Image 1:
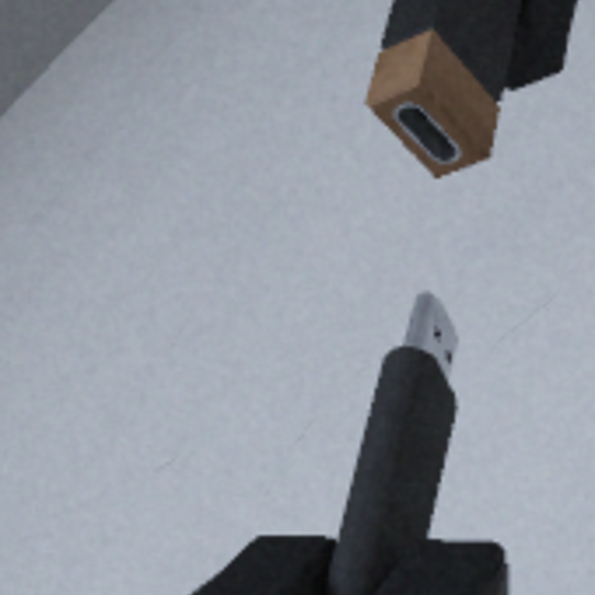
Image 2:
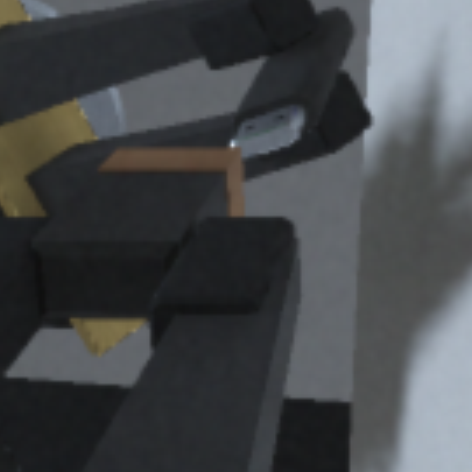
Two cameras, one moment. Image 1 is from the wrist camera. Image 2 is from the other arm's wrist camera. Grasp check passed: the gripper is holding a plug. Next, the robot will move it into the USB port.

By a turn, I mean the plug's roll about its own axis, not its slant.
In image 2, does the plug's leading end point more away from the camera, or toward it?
Toward
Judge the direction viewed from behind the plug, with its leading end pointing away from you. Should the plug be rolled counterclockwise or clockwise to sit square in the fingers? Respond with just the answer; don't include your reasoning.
Clockwise
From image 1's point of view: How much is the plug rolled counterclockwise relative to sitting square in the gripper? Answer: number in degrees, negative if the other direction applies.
7
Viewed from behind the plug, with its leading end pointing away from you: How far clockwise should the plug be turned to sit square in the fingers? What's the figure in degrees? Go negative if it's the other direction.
7
